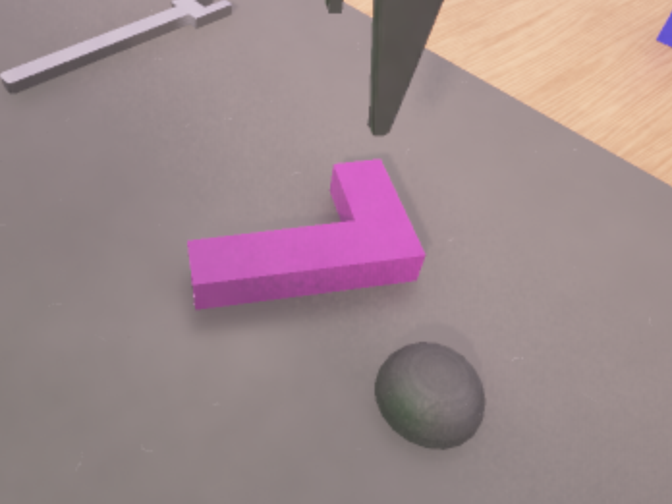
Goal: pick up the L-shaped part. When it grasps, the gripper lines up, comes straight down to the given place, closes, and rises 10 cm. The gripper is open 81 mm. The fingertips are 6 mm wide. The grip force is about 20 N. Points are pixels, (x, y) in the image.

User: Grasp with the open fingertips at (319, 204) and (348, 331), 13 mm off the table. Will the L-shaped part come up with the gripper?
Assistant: Yes.
